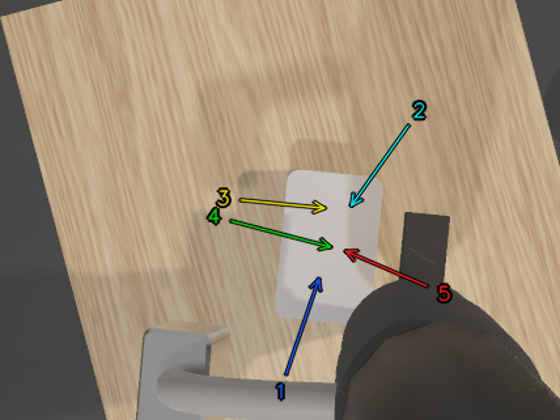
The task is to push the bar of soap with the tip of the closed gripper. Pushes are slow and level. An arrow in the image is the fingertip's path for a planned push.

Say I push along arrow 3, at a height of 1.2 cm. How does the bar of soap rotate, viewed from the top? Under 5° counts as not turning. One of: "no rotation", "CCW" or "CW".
CW
